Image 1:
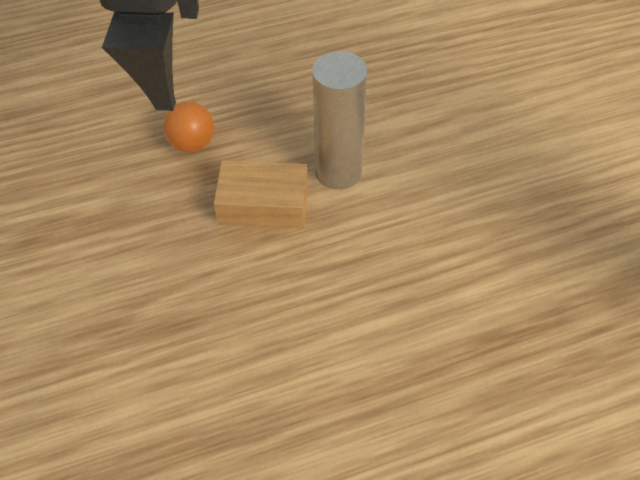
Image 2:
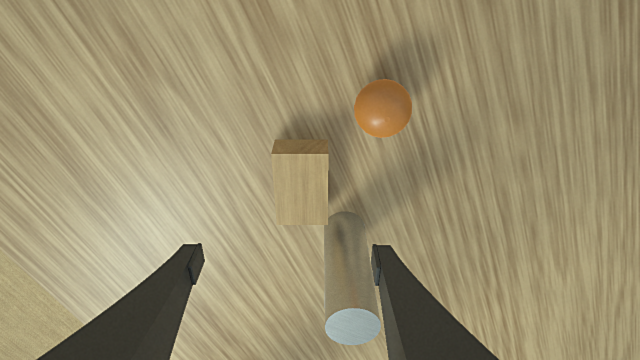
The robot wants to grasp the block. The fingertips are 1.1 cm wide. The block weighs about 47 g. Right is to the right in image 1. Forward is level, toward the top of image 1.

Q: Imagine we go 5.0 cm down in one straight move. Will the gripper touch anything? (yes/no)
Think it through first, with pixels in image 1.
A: Path of the gripper's tip: (178, 58) to (190, 114)
Height above the table: 14.9 cm to 9.9 cm
Nothing is in the way.
Answer: no
